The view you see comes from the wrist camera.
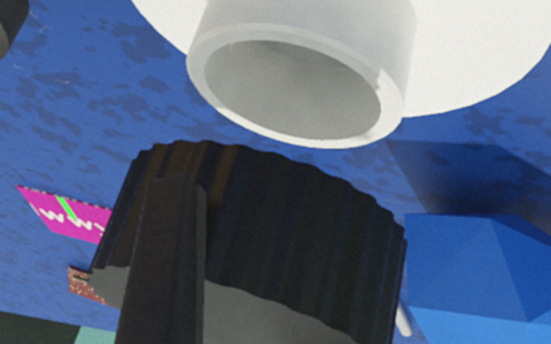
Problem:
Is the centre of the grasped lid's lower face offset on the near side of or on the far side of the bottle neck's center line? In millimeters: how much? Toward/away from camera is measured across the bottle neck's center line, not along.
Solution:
0.8 mm to the far side
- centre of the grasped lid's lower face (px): [263, 211]
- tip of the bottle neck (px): [290, 94]
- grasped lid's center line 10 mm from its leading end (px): [245, 279]
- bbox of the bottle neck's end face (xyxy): [189, 29, 397, 147]
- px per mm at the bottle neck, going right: 6.3
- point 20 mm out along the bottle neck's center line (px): [257, 210]
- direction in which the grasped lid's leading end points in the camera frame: [0.28, -0.78, 0.56]
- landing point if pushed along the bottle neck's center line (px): [294, 98]
